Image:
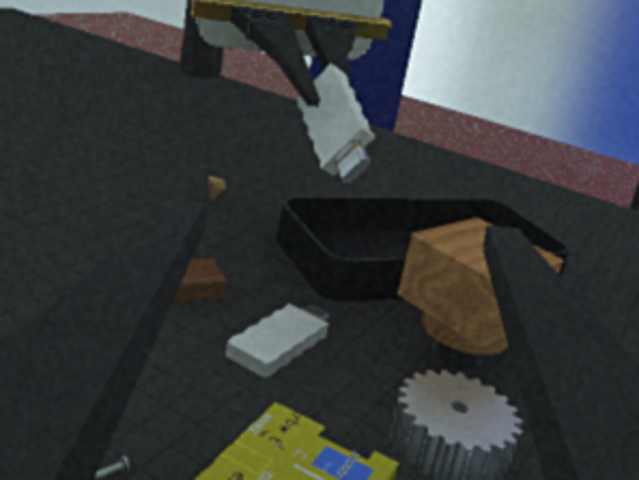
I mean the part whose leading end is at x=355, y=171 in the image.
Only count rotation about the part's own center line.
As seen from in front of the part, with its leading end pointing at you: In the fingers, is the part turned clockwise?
yes
